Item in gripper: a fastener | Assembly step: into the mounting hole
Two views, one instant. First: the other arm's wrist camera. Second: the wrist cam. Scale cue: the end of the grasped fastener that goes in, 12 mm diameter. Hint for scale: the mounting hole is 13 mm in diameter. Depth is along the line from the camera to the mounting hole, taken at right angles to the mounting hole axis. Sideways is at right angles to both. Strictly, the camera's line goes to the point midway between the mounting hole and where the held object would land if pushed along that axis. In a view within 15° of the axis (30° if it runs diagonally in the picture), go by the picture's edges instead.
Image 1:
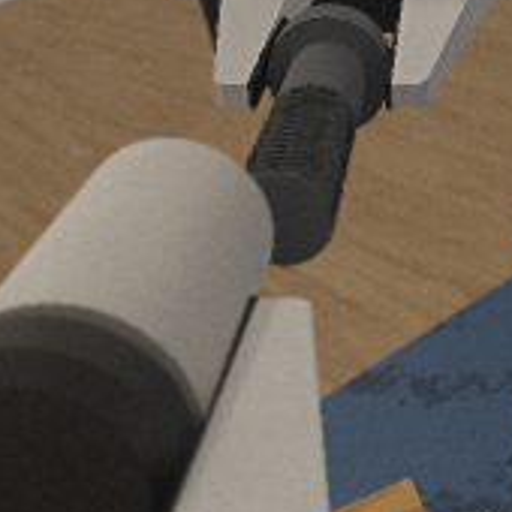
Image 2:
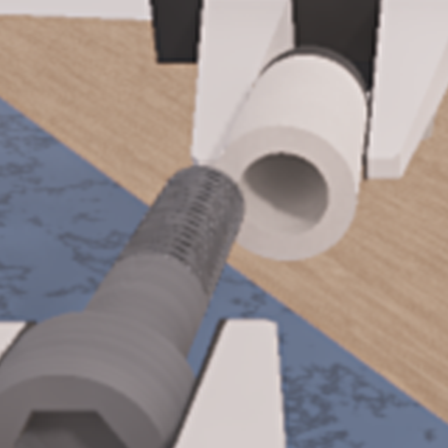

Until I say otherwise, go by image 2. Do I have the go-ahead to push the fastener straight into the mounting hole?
Not yet. Shift the fastener 9.8 mm to the right and 4.5 mm nearer to the camera. Then slide it straight in.
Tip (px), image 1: (281, 221)
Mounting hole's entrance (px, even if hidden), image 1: (177, 228)
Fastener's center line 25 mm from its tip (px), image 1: (308, 139)
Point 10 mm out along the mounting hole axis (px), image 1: (197, 193)
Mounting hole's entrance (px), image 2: (283, 194)
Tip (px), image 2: (204, 203)
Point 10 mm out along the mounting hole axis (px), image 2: (275, 223)
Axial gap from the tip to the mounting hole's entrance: 2.5 mm
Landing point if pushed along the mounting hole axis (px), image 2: (207, 196)
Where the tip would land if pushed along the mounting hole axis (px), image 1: (277, 230)
